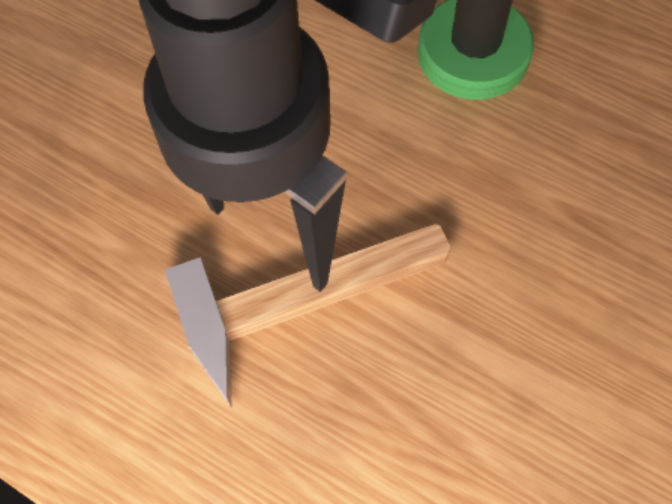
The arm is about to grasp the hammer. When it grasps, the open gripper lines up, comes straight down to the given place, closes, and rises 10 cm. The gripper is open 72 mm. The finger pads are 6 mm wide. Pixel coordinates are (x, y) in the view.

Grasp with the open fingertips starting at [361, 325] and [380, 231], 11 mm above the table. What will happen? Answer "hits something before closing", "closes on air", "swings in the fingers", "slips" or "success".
swings in the fingers
